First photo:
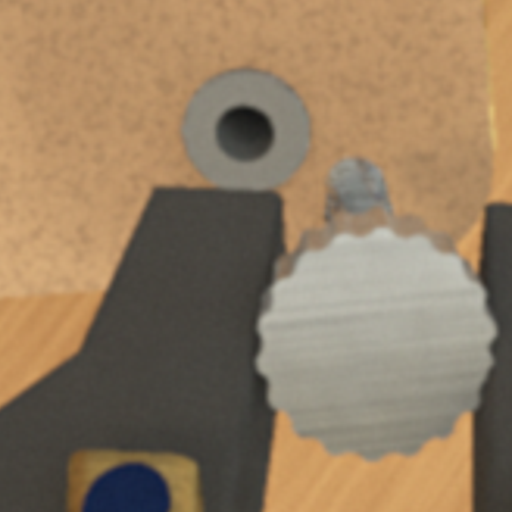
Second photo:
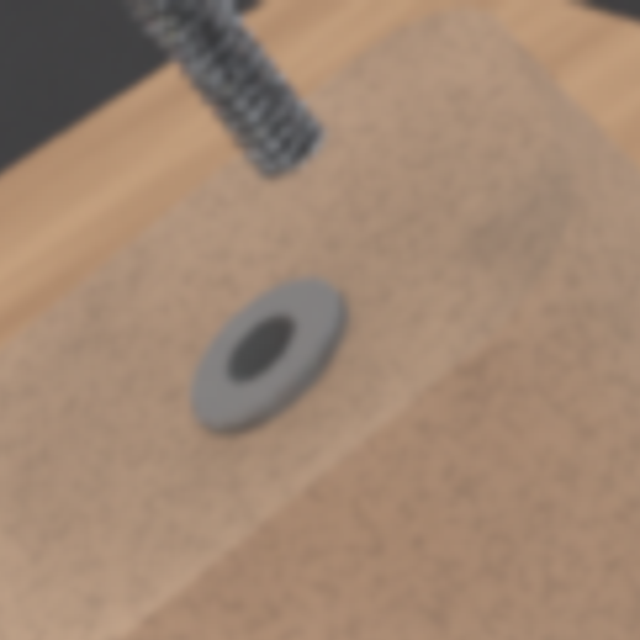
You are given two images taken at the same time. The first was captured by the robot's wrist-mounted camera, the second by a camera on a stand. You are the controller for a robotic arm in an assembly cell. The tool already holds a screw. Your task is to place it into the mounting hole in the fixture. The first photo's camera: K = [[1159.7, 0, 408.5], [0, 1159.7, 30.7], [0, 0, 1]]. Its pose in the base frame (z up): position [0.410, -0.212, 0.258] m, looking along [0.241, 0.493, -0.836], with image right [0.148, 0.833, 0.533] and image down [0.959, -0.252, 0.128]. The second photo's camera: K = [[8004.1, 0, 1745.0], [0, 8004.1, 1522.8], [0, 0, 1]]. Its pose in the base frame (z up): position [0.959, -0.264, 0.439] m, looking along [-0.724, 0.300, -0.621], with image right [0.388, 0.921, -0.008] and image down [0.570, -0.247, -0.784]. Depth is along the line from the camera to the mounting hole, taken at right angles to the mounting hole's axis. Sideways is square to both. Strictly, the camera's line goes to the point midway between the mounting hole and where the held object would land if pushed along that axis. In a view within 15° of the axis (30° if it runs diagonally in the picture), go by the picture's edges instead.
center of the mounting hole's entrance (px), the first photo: (244, 133)
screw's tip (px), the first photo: (354, 185)
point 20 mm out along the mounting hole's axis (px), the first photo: (209, 197)
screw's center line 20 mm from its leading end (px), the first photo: (362, 238)
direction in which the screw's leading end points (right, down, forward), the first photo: [-0.08, -0.08, 0.99]
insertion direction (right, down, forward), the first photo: [0.02, -0.20, 0.98]
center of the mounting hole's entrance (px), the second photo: (260, 348)
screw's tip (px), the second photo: (295, 156)
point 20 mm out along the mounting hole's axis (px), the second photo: (76, 168)
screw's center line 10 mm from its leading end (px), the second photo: (212, 47)
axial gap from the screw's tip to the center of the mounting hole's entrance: 11.4 mm
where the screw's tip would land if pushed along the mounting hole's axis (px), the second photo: (398, 259)
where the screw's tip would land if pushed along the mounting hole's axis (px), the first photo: (361, 150)

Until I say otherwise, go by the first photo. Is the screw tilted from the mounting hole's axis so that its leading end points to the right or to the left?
left

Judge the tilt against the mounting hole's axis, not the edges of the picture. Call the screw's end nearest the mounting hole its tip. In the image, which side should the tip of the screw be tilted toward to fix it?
Right

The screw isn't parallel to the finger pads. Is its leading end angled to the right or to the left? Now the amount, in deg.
5° left

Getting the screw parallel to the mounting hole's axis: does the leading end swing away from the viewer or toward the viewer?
toward

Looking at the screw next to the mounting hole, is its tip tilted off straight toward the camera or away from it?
Its tip is tilted off away from the camera.

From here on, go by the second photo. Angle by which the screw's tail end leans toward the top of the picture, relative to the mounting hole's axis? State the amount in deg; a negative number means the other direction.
7

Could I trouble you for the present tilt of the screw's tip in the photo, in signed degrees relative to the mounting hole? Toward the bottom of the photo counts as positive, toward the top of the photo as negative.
+7°
